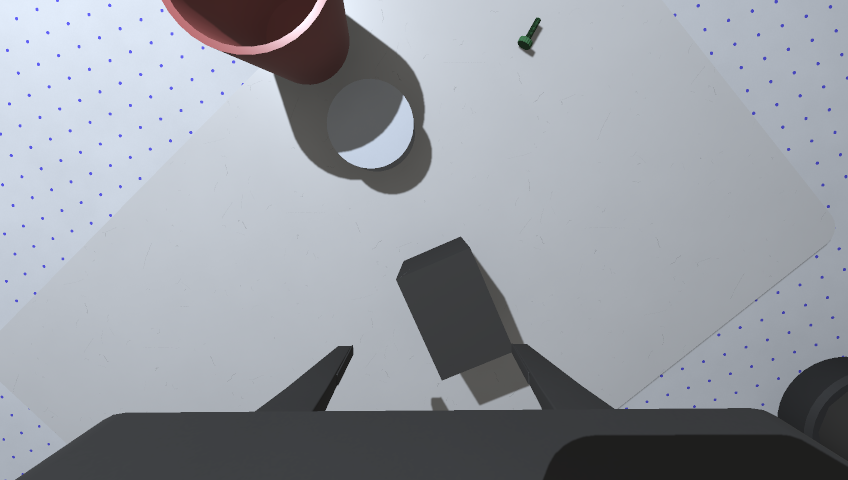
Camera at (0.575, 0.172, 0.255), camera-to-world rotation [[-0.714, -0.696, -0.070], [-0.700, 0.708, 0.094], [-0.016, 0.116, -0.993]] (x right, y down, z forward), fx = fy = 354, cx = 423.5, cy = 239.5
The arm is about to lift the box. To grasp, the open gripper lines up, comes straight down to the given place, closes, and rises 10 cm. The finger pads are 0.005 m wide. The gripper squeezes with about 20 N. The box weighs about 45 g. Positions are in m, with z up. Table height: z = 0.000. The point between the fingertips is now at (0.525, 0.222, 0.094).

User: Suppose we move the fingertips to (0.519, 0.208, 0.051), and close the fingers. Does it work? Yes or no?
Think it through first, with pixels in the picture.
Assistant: Open fingertips: (391, 308) and (517, 307)
Their height above the table: 0.051 m
Way in: clear.
The fingers overlap it by 0.009 m from their tips.
Width at the pads: 0.050 m
Once gripped, the pads press on it about 20° from head-on.
Weight: about 45 g
Center of mass: (452, 300), 0.002 m horizontally from the middle of where it's gripped
The pads can hold that.
Answer: Yes

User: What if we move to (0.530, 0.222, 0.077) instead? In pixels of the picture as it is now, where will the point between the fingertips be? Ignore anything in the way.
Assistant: (425, 328)

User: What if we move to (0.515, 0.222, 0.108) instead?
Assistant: (448, 377)

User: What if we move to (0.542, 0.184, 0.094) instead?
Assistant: (462, 267)

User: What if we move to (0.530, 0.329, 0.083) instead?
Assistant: (283, 470)
